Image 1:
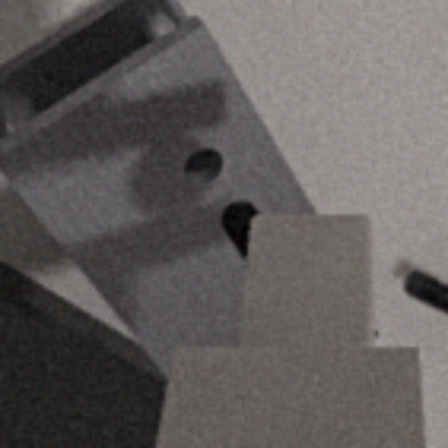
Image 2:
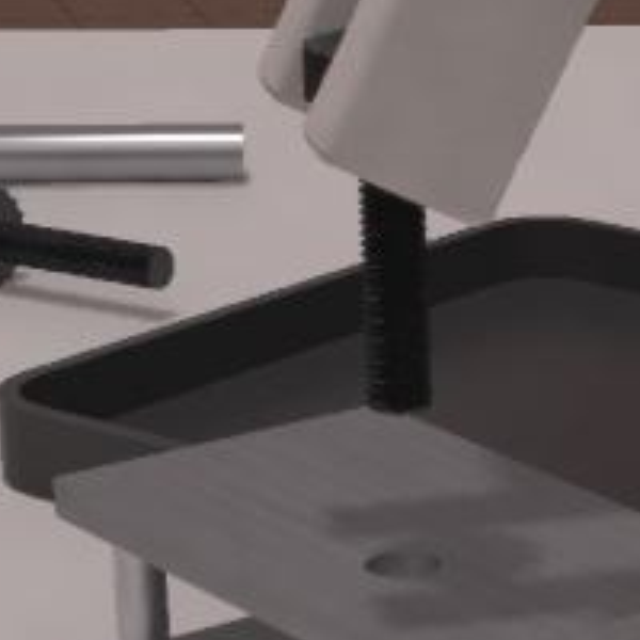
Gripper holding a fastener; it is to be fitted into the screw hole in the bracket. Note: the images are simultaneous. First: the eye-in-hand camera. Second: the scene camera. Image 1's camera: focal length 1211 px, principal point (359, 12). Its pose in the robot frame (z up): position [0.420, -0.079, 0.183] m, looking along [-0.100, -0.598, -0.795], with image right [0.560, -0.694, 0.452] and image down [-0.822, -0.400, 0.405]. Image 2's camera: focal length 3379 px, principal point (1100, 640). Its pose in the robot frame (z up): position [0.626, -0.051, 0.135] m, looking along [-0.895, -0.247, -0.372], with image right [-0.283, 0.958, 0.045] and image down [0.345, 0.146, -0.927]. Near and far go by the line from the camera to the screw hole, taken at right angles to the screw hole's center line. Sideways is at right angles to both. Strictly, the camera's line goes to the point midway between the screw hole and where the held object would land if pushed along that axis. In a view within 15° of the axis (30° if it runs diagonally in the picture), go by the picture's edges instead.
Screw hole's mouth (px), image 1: (203, 166)
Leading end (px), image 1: (237, 215)
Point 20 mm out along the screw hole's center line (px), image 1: (249, 233)
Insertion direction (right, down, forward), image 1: [-0.45, -0.40, 0.80]
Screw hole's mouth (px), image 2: (402, 564)
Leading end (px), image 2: (399, 405)
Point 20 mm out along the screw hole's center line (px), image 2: (395, 354)
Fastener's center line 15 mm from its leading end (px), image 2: (394, 243)
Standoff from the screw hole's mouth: 15 mm
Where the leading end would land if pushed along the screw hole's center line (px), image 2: (404, 565)
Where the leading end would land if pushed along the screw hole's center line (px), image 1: (202, 165)

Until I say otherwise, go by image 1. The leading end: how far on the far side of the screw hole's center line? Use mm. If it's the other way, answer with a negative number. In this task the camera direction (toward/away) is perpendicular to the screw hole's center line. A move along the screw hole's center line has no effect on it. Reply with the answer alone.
0

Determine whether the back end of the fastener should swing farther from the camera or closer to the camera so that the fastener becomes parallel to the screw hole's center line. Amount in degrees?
0 degrees

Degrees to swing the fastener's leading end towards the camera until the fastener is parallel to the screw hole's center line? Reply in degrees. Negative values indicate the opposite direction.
0
